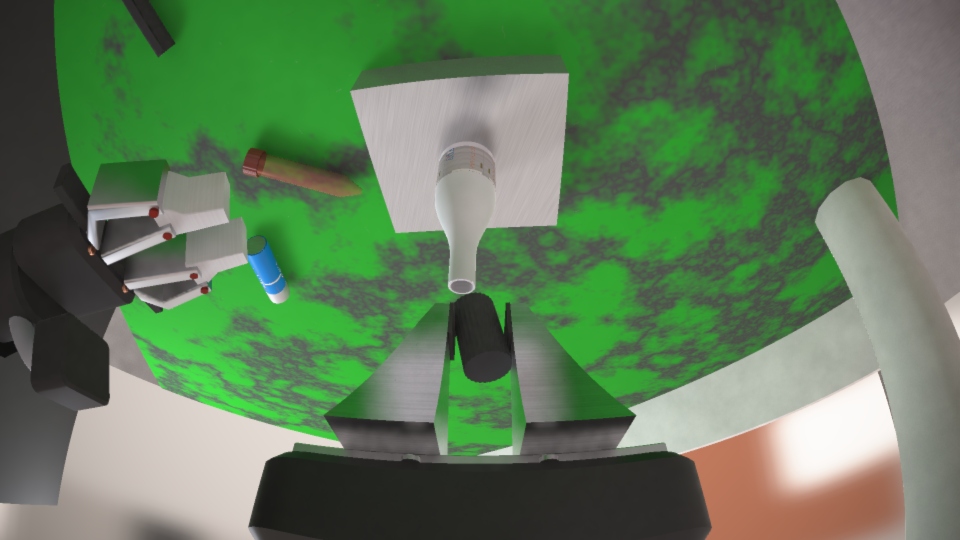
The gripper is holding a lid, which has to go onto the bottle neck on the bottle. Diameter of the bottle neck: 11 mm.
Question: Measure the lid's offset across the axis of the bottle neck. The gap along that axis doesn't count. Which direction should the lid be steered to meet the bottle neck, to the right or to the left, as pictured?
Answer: It should be steered to the left.

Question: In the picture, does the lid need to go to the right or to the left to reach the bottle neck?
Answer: It needs to go to the left.

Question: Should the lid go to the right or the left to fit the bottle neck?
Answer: It should go to the left.

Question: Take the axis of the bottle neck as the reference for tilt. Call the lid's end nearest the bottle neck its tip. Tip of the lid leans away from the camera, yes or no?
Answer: Yes

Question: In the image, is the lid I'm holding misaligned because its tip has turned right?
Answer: No
